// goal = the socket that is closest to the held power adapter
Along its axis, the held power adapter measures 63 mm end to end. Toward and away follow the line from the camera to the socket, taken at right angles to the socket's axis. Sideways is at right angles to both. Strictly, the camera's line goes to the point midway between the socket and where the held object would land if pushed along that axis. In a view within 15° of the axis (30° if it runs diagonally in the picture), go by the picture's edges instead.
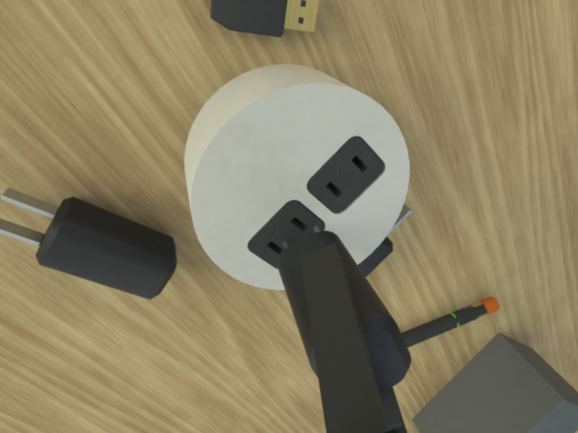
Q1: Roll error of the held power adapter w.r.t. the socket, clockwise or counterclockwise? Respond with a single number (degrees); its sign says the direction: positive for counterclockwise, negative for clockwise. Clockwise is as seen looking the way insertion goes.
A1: -20
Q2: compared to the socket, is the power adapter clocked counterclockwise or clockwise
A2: clockwise
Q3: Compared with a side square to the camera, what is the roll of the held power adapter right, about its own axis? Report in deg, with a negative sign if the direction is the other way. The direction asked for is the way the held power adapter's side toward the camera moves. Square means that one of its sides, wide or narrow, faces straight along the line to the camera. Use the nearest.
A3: -1
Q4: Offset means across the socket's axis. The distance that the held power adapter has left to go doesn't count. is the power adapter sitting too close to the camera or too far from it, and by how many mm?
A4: too far from the camera, 3.6 mm
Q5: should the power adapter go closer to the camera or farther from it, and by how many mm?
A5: closer to the camera, 3.6 mm
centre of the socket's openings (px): (287, 236)
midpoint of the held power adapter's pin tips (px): (302, 239)
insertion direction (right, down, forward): [-0.28, -0.48, 0.83]
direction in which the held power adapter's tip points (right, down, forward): [-0.20, -0.42, 0.88]
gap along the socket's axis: 1.7 mm
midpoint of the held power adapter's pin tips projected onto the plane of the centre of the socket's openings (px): (301, 237)
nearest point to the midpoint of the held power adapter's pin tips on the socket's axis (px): (288, 238)
